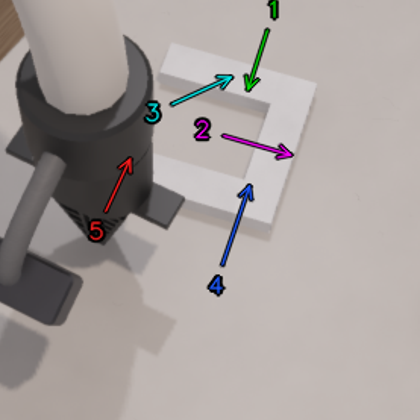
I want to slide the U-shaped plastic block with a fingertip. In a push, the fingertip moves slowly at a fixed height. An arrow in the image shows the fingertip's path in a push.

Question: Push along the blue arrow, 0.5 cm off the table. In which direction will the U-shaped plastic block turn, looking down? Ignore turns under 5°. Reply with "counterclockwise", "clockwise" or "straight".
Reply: counterclockwise
